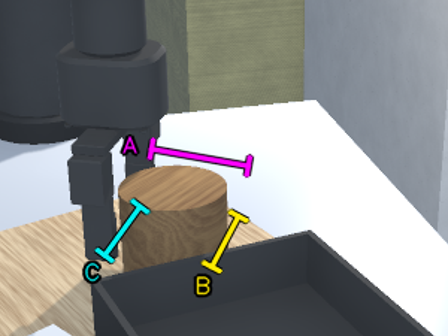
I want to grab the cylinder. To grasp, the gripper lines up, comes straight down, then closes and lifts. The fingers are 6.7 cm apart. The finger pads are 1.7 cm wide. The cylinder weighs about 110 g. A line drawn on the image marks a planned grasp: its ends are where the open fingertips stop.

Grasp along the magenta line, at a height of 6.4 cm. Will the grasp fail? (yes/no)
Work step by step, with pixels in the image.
Open fingertips: [151, 149] and [248, 166]
Way in: clear.
Between the pads: nothing. They close 0.7 cm short of it.
Answer: yes
